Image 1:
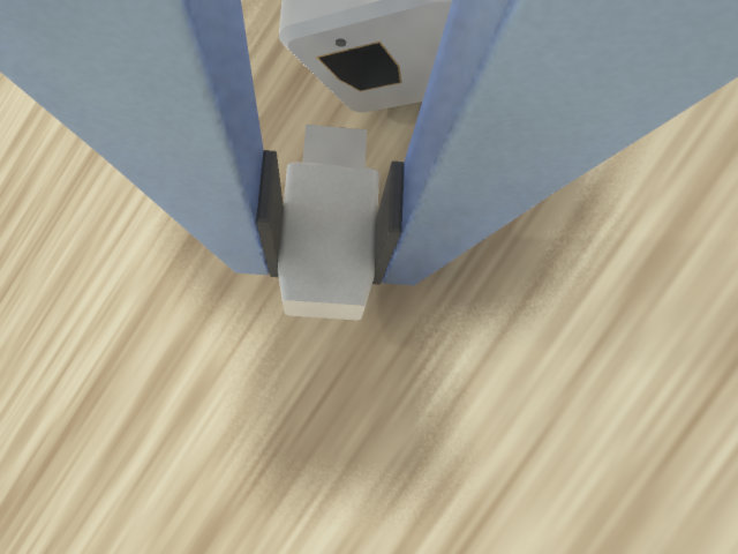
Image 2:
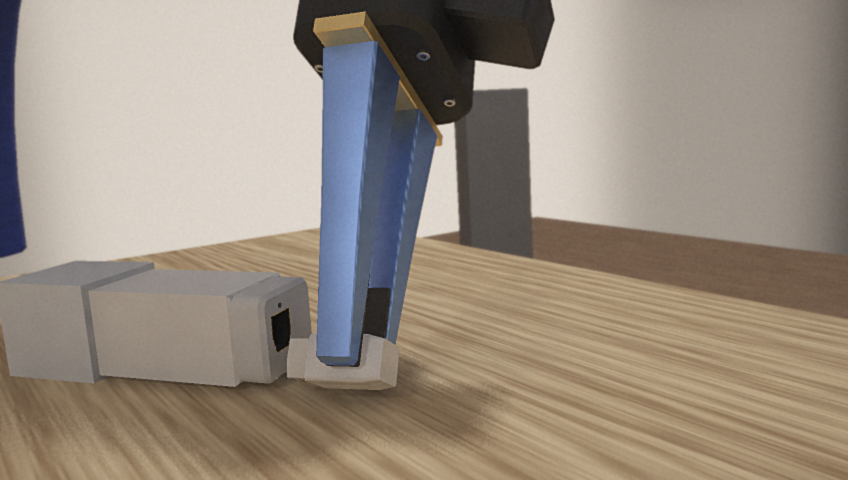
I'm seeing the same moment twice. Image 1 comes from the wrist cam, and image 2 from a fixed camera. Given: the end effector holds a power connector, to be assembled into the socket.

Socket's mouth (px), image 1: [364, 69]
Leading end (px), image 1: [335, 141]
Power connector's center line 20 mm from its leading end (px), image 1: [329, 231]
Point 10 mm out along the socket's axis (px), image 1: [362, 115]
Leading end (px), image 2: [295, 360]
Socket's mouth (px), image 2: [281, 330]
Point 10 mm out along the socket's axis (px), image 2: [305, 331]
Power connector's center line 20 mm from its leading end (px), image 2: [345, 361]
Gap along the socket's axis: 1.06 cm
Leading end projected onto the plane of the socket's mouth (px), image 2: [269, 358]
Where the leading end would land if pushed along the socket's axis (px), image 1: [338, 96]

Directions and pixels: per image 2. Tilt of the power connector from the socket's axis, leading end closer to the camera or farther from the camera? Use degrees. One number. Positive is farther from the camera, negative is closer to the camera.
0.0

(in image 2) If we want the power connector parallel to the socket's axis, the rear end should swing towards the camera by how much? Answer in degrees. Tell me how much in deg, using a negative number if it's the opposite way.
0.0

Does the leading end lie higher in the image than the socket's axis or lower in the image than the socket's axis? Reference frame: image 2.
Lower

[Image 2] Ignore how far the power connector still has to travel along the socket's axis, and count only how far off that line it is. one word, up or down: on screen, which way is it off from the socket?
down

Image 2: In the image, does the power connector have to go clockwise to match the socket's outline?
No.

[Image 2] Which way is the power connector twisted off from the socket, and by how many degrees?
Clockwise, 30.8°

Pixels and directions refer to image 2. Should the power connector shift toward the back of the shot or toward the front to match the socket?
Toward the back

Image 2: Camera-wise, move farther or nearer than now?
Farther

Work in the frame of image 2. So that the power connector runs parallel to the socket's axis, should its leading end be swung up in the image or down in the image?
Up

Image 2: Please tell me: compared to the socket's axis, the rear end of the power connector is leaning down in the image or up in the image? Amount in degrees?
2.4° up
